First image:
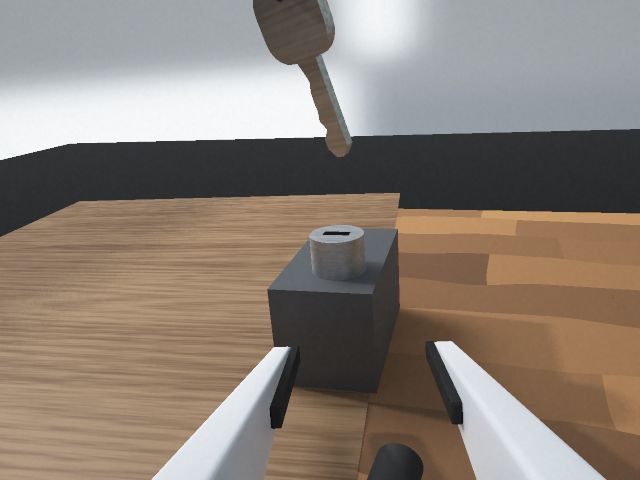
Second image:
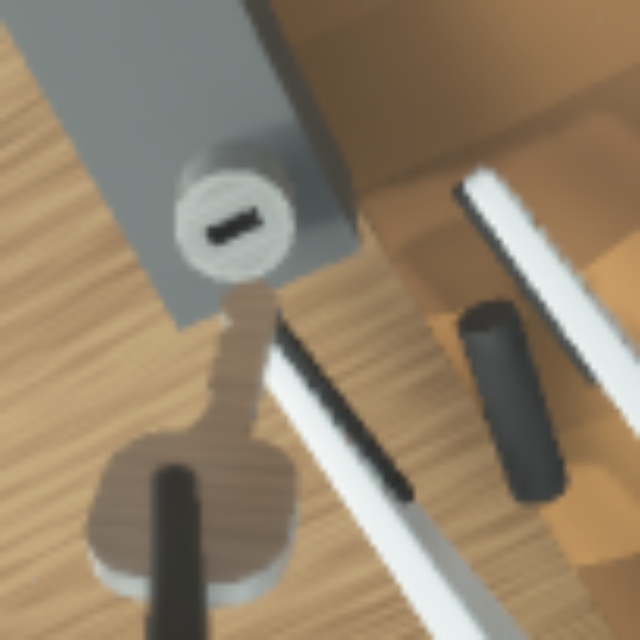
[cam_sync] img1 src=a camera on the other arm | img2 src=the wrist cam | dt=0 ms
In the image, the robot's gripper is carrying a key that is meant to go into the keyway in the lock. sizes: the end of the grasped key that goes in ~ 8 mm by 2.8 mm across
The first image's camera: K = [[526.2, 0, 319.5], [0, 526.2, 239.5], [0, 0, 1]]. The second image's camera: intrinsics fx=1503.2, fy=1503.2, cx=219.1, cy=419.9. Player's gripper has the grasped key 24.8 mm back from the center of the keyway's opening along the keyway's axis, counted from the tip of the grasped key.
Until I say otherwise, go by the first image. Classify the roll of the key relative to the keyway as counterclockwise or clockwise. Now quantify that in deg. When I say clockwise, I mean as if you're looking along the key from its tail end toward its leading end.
clockwise, 24°
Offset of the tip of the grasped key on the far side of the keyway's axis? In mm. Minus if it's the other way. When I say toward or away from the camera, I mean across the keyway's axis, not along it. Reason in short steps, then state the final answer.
The first image: leading end at (343, 154), keyway at (336, 233)
The second image: leading end at (254, 288), keyway at (234, 227)
Let g be the gap along the axis, d the offset away from the first image's camera, and s the offset to the right in the first image
s ≈ 3.5 mm
In the first image it looks 23.4 mm out along the axis: 0.95 g + 0.32 d = 23.4
In the second image it looks 7.8 mm out along the axis: 0.39 g - 0.69 d - 0.61 s = 7.8
Solving: g = 24.8 mm, d = -0.4 mm
=> -0.4
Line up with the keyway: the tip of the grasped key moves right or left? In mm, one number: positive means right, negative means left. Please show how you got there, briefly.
Leading end at (343, 154), keyway at (336, 233)
Gap along the axis ≈ 24.8 mm
Pushed straight in, it lands at (347, 233)
Its miss has a component of 11.2 px right
Scale that way ≈ 3.17 px/mm
Offset = 11.2 / 3.17 = 3.5 mm
=> -3.5
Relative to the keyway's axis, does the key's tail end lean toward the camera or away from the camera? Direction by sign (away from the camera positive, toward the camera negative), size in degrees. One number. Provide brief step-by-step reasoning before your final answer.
If it were straight, the key would be seen about 80° from end-on
It's seen about 76° from end-on
Its tail end leans 80 - 76 = 4° toward the camera, so its leading end points away from the camera
=> -4
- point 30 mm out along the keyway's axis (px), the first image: (330, 138)
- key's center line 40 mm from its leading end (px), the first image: (293, 19)
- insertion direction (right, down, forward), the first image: [0.07, 0.94, 0.33]
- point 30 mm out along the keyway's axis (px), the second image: (231, 319)
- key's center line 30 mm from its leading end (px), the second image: (211, 449)
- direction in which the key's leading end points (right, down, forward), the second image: [0.18, -0.69, 0.70]
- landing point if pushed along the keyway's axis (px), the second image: (254, 214)
